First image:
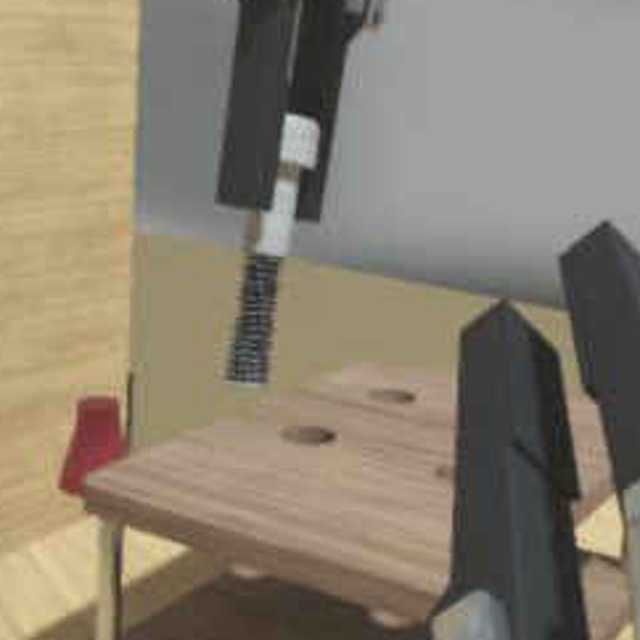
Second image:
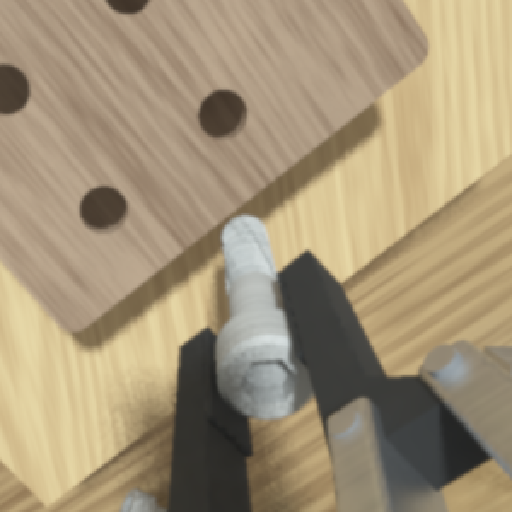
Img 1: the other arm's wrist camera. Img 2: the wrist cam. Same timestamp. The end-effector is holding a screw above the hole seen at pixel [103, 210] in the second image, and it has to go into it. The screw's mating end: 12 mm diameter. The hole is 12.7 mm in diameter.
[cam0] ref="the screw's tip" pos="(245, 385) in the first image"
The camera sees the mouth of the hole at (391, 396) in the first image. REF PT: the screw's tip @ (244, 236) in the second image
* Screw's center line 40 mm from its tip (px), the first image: (268, 226)
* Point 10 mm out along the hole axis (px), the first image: (394, 358)
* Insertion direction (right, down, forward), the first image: [-0.06, 0.99, 0.14]
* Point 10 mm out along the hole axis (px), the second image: (105, 218)
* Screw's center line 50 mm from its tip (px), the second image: (260, 333)
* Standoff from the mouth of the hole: 2.7 mm
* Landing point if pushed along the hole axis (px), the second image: (242, 233)
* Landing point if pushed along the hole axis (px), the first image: (245, 396)
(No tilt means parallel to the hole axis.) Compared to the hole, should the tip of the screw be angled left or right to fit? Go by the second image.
Left.
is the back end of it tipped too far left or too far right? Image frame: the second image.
left
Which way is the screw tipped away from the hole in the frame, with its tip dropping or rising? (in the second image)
rising
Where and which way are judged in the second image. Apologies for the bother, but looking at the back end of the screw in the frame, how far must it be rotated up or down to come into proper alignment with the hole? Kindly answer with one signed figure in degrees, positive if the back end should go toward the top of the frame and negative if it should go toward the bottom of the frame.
+10°
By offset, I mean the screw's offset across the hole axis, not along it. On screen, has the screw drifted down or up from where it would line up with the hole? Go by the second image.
Down
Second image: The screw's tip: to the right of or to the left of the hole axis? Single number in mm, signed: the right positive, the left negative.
36.6
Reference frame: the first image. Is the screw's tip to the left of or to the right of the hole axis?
Left
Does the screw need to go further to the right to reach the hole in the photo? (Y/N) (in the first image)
Y
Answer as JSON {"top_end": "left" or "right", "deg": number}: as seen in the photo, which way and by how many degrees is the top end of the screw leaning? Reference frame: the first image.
{"top_end": "right", "deg": 5}
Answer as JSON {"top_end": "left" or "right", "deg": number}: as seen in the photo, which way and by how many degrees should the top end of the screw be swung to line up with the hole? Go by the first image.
{"top_end": "left", "deg": 5}
